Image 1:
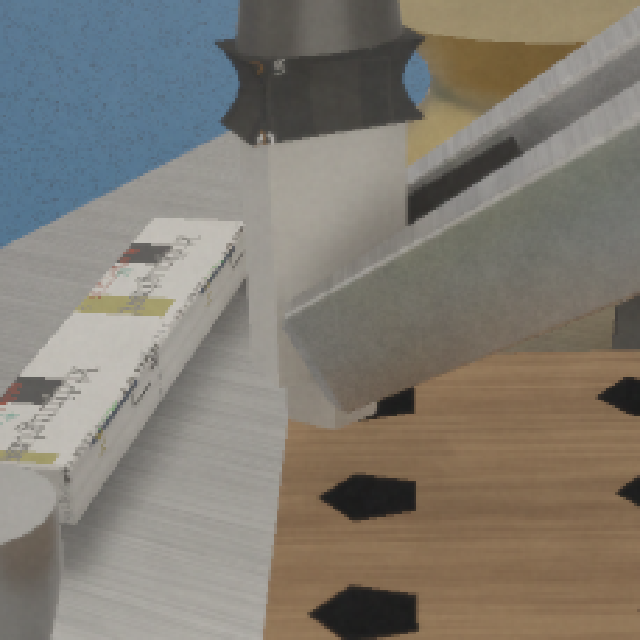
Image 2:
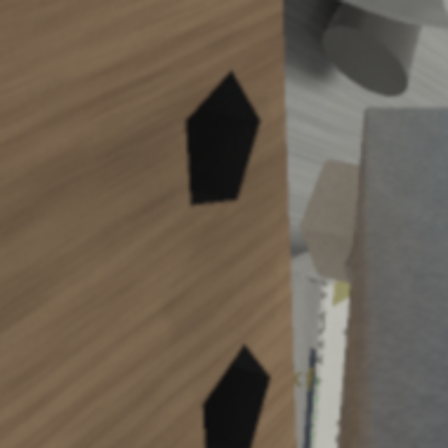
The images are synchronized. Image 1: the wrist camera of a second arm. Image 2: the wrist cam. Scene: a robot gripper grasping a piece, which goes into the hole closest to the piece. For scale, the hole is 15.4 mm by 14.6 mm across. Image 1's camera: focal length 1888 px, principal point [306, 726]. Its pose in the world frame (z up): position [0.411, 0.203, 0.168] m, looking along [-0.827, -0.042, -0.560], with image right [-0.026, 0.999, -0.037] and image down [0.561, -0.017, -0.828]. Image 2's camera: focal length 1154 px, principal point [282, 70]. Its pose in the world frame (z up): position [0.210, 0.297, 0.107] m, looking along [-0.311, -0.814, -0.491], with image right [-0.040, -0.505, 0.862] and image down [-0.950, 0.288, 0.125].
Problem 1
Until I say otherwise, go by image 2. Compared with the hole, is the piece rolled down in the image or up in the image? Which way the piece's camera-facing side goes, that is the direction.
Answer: down
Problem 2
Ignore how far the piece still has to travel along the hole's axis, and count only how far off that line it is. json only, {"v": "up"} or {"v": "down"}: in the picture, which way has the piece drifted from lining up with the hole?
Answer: {"v": "down"}
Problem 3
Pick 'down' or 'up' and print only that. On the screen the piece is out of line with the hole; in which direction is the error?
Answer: down
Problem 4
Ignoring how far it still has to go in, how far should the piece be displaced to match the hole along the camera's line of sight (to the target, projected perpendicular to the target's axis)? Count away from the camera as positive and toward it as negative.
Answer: -9.2 mm
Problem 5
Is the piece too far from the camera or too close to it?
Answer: Too far from the camera, by 9.2 mm.
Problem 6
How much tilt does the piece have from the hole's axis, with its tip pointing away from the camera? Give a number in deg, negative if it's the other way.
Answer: 0
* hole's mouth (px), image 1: [371, 496]
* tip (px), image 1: [330, 410]
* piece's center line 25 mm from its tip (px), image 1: [325, 245]
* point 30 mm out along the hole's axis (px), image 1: [367, 300]
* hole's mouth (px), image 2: [222, 143]
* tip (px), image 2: [329, 213]
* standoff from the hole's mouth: 9.7 mm
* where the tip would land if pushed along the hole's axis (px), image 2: [254, 197]
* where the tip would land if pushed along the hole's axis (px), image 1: [332, 470]
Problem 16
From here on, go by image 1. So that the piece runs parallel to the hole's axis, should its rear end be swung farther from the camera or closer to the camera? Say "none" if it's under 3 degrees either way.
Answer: none
